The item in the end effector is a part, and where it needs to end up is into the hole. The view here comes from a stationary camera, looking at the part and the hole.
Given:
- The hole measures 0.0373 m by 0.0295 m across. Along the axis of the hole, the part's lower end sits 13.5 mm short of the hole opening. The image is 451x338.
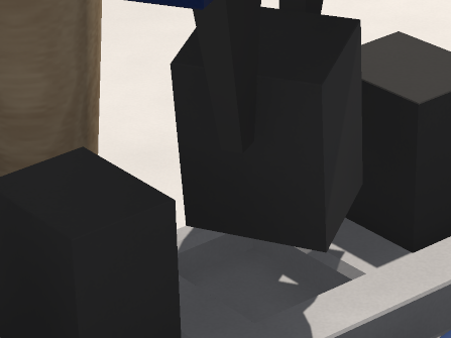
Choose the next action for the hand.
Swing the part's top 2° to the right and 10° further from the camera, pivoting on its lower end. Twist it 30° clockwise, as seen from its top. Shift the part 5.0 mm to the left and 4.1 mm nearer to the camera. Then guide it straight in.

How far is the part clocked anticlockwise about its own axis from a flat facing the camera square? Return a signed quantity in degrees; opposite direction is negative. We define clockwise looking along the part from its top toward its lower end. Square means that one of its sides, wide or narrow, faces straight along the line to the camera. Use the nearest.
-22

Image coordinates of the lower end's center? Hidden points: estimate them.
(274, 205)

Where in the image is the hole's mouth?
(254, 263)

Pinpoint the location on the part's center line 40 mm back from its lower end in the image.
(267, 63)

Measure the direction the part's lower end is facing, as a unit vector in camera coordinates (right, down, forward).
[0.14, 0.76, 0.63]

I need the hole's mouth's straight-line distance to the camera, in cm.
40.6 cm

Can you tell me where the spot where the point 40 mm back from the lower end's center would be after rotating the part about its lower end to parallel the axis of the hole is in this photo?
(273, 48)

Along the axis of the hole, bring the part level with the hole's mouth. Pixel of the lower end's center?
(275, 255)
